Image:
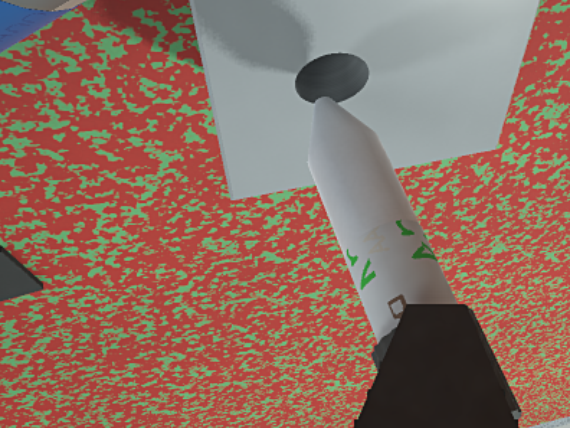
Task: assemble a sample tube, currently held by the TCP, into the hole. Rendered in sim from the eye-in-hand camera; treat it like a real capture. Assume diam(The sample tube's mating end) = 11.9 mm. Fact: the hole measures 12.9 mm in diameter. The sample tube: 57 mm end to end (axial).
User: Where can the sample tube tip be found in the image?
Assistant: x=322, y=102
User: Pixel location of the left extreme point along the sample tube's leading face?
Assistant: x=314, y=106
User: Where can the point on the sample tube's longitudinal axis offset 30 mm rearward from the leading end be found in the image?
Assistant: x=388, y=255
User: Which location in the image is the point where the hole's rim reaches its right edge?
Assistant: x=368, y=69
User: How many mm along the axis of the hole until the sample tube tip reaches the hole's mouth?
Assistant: 5 mm
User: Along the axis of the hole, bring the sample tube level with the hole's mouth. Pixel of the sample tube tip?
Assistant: x=315, y=78
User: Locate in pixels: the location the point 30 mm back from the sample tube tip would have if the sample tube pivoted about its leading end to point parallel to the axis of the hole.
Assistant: x=368, y=261
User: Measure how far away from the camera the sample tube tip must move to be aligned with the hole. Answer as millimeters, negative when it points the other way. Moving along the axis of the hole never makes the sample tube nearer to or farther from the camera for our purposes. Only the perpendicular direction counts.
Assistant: 1
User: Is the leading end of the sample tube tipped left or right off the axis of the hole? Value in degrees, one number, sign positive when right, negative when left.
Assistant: -6
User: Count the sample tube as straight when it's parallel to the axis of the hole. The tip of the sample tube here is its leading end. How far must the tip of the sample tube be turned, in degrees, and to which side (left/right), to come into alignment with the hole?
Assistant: 6 degrees, right
